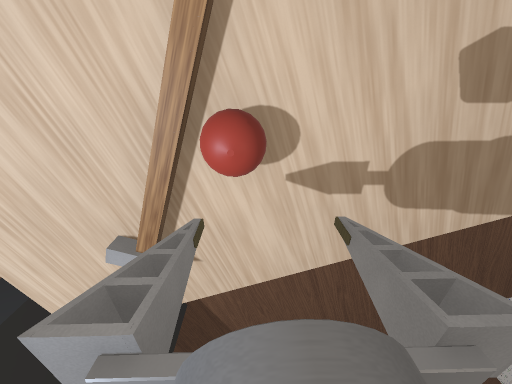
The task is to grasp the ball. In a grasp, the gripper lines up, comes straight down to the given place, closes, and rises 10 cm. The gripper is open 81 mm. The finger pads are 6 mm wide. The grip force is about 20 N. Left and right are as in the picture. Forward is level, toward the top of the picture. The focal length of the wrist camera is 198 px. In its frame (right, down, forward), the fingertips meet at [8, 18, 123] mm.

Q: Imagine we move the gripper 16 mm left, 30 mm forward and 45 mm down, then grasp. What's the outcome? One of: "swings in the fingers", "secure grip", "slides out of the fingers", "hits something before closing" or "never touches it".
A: secure grip
